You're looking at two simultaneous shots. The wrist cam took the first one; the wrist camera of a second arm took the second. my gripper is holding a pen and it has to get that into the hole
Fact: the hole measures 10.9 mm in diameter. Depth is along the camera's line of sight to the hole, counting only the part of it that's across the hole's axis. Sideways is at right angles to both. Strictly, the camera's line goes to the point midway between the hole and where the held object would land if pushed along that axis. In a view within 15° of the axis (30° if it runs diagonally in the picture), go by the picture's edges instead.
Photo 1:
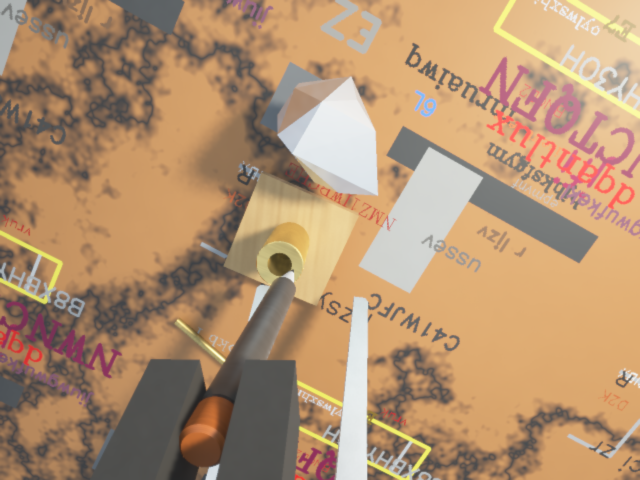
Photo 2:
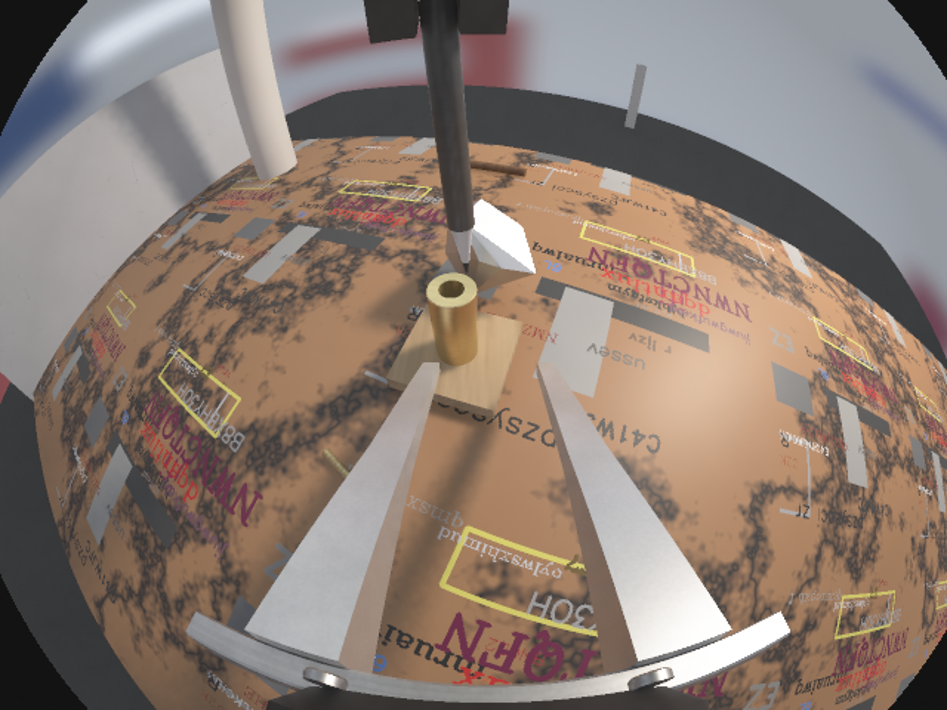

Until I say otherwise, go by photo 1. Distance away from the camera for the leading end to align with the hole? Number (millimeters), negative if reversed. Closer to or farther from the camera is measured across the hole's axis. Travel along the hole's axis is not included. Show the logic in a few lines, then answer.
Photo 1: leading end at (292, 270), hole at (279, 264)
Photo 2: leading end at (466, 271), hole at (451, 289)
Let g be the gap along the axis, d the offset away from photo 1's camera, and s the offset to the right in photo 1
s ≈ 6.2 mm
In photo 1 it looks 0.0 mm out along the axis: 0.32 g + 0.95 d - 0.05 s = 0.0
In photo 2 it looks 6.2 mm out along the axis: 0.73 g - 0.63 d - 0.26 s = 6.2
Solving: g = 8.5 mm, d = -2.5 mm
=> 2.5

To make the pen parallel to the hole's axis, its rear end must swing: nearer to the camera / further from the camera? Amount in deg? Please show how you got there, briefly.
If it were straight, the pen would be seen about 19° from end-on
It's seen about 20° from end-on
Its rear end leans 20 - 19 = 1° further from the camera, so its leading end points nearer to the camera
=> 1° nearer

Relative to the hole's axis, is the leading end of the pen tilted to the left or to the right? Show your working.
Leading end at (292, 270)
50 mm back along its center line: (267, 319)
If it were straight, that would be at (276, 319)
The difference has a component of 8.5 px to the left
At about 3.18 px/mm, that's 8.5 / 3.18 = 2.7 mm
Its rear end leans asin(2.7 / 50) = 3° that way, so its leading end points to the right
=> Right

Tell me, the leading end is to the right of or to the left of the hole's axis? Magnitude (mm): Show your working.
Leading end at (292, 270), hole at (279, 264)
Gap along the axis ≈ 8.5 mm
Pushed straight in, it lands at (294, 264)
Its miss has a component of 14.1 px to the right
Scale that way ≈ 2.27 px/mm
Offset = 14.1 / 2.27 = 6.2 mm
=> 6.2 mm right
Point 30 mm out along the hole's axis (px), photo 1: (269, 288)
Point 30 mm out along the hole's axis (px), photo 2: (446, 228)
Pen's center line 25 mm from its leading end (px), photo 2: (460, 218)
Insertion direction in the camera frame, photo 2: [-0.01, 0.57, 0.82]
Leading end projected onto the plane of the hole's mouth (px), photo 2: (467, 287)
